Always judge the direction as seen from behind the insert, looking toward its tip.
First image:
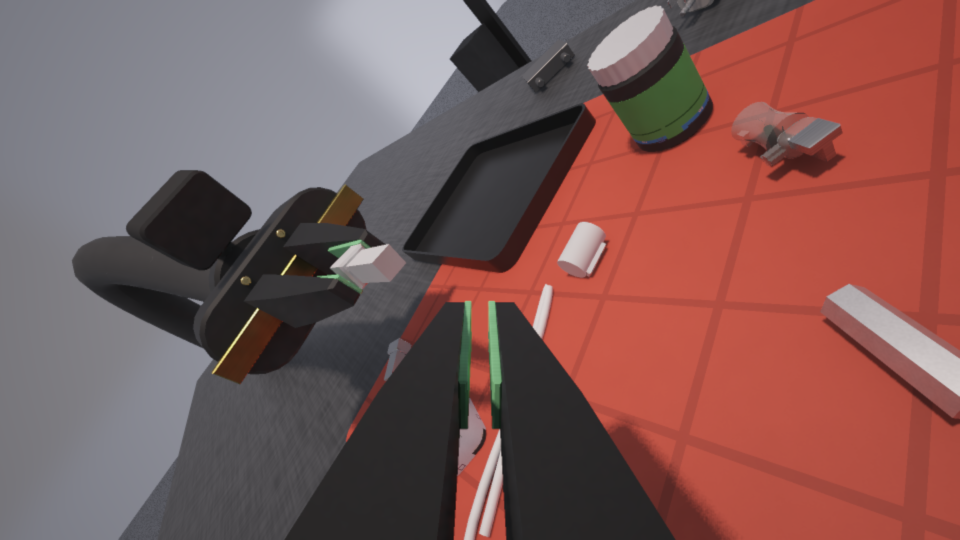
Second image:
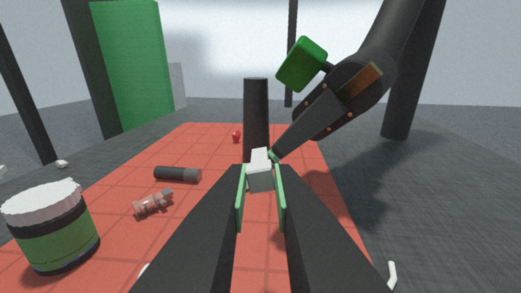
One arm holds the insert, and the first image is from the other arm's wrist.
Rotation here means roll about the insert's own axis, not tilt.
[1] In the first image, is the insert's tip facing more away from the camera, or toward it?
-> Toward
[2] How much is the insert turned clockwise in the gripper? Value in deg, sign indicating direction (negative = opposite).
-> -11
